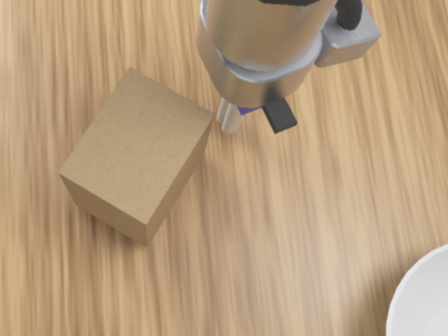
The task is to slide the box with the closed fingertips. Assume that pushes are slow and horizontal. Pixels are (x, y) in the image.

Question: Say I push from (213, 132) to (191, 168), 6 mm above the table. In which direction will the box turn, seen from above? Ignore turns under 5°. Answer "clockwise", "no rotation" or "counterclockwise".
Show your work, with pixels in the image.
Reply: In the image, it goes mostly down.
The center of mass is at (139, 163). Projected to the push's height, it's at (140, 178).
The push's line passes right of the center of mass.
Pushing down, right of the center of mass, turns it clockwise.
Answer: clockwise
